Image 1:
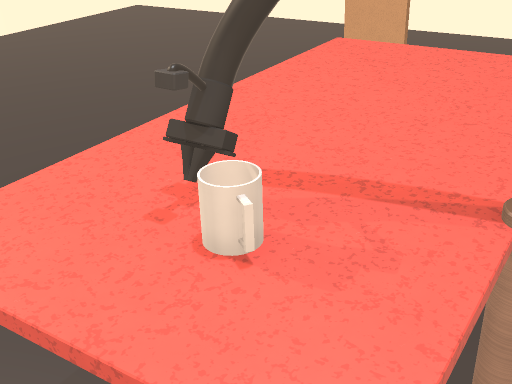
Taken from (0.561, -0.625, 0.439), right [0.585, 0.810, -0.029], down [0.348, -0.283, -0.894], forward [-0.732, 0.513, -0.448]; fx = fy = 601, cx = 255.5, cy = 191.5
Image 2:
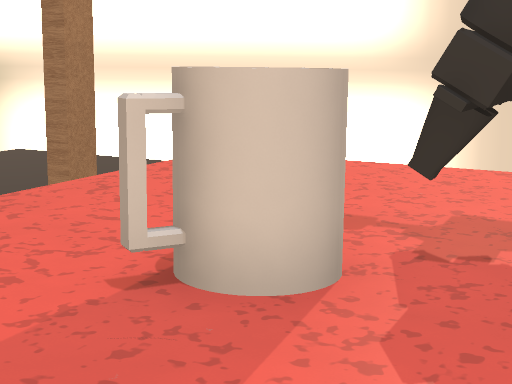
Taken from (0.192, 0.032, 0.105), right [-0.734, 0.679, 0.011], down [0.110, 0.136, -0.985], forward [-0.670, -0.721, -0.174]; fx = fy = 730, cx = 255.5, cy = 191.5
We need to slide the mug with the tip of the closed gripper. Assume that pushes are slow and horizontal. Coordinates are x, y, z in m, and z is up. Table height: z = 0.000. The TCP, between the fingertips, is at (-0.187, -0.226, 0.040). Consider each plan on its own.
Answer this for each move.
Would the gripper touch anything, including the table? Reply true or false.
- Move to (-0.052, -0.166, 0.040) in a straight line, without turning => false
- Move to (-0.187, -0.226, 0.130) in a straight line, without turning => false
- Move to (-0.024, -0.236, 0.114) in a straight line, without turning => true
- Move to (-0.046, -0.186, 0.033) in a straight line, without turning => true
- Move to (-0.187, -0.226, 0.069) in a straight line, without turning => false
